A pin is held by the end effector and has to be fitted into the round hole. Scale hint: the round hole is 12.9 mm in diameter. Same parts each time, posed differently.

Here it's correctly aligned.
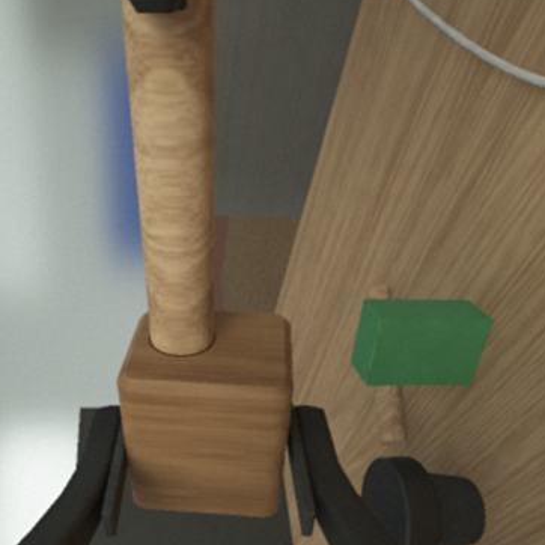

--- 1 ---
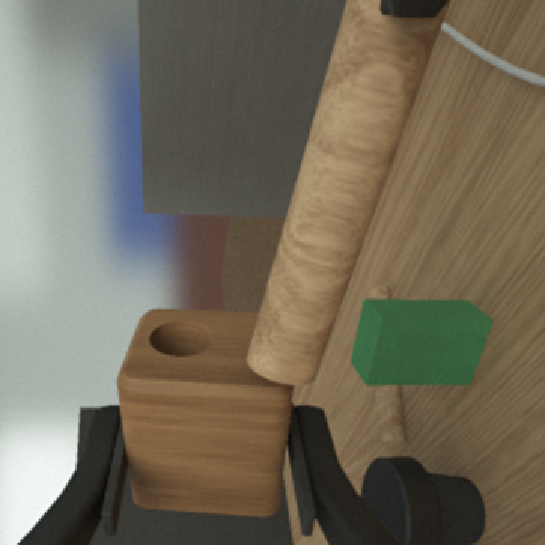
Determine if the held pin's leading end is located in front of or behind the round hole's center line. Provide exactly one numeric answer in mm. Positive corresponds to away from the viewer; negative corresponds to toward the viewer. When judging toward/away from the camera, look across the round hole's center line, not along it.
-11.6

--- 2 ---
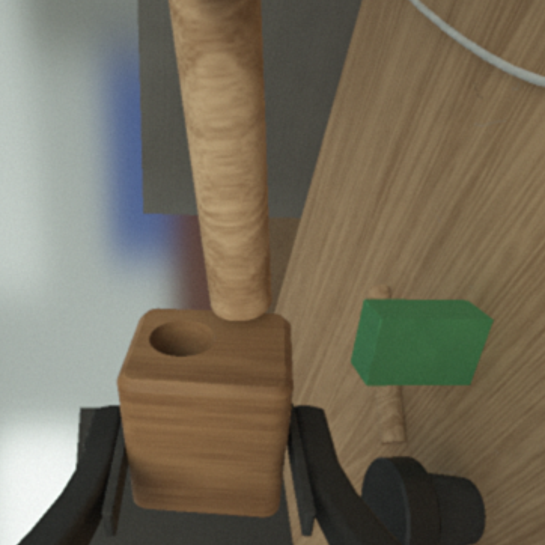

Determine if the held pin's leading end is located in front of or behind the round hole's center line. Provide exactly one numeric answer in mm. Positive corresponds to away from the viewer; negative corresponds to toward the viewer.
8.4

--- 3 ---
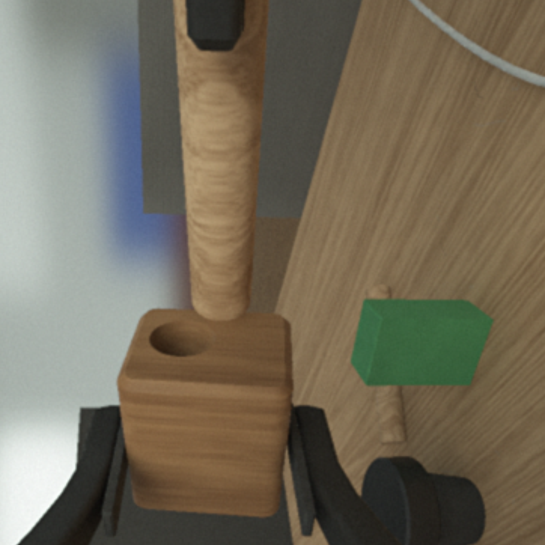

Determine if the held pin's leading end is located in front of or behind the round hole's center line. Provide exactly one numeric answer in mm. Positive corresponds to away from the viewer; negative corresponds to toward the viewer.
11.7

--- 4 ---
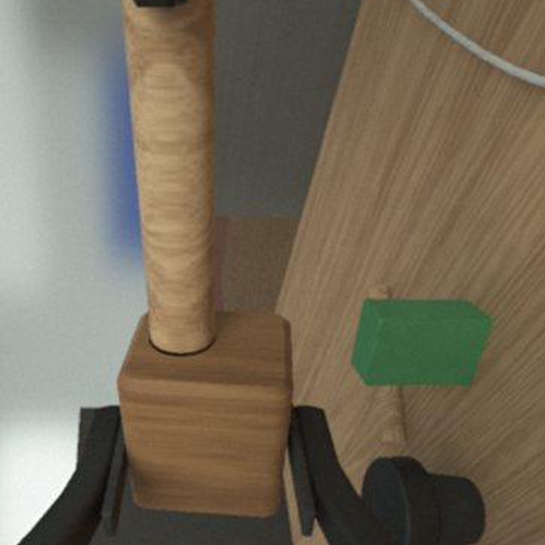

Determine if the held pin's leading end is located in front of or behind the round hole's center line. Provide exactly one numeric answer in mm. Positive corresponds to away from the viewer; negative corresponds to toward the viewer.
-0.2
